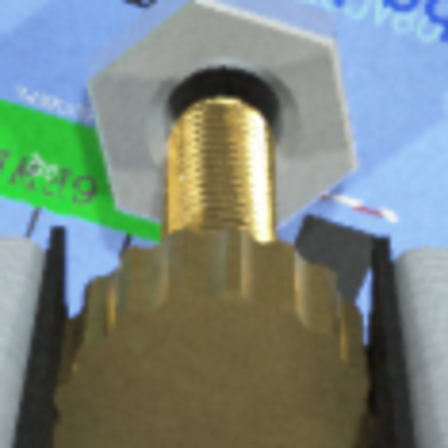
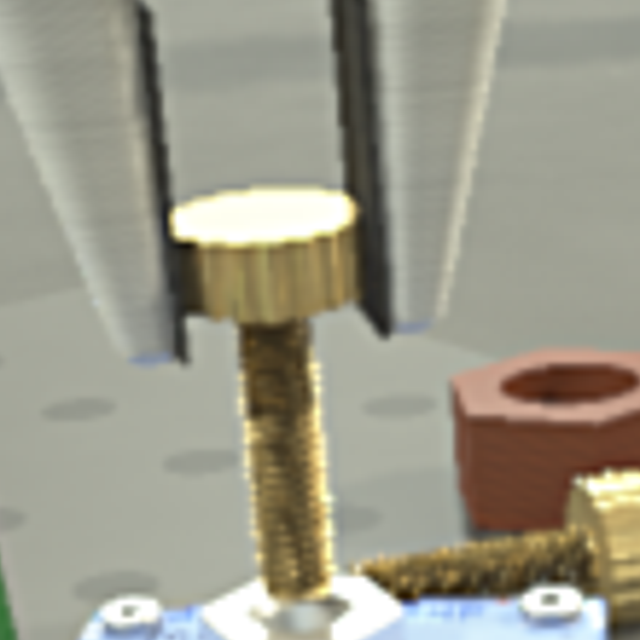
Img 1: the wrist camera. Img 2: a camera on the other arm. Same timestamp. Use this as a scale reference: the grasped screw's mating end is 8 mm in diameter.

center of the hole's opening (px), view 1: (223, 128)
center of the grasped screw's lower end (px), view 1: (221, 144)
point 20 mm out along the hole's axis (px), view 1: (220, 256)
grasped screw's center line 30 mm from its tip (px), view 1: (216, 354)
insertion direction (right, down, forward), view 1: [0.02, -0.43, 0.90]
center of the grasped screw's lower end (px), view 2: (297, 589)
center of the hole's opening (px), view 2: (300, 610)
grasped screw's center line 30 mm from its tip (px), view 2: (271, 306)
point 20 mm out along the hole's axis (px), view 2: (283, 426)
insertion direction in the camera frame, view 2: [0.06, 0.87, 0.48]
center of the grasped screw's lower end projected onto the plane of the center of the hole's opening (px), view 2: (299, 610)
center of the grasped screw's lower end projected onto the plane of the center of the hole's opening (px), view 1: (221, 130)

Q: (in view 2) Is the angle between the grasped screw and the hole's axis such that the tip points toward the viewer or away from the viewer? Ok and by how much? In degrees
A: 0°

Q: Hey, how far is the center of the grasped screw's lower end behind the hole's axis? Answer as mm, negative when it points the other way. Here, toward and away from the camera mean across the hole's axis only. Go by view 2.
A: -0.2
